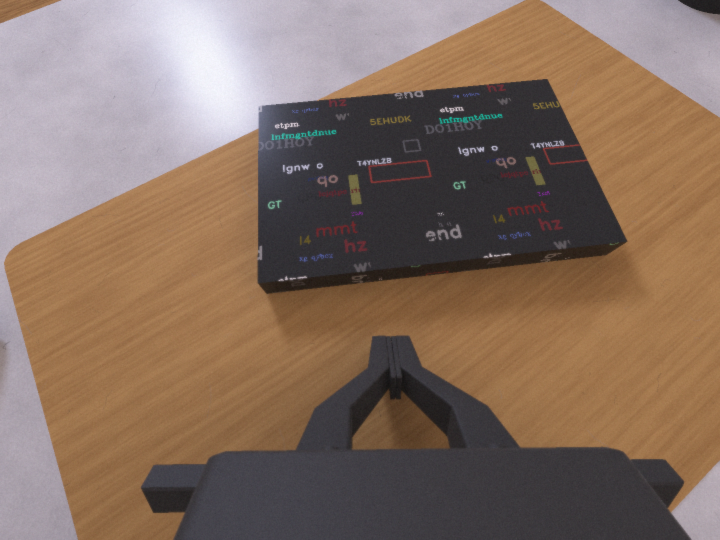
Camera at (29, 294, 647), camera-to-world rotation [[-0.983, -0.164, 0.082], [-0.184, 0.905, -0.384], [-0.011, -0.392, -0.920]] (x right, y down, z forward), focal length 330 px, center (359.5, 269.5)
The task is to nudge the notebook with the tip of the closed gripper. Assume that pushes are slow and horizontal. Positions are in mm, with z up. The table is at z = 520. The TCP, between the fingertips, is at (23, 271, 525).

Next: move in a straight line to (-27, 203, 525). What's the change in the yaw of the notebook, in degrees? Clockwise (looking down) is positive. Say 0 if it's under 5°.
-17
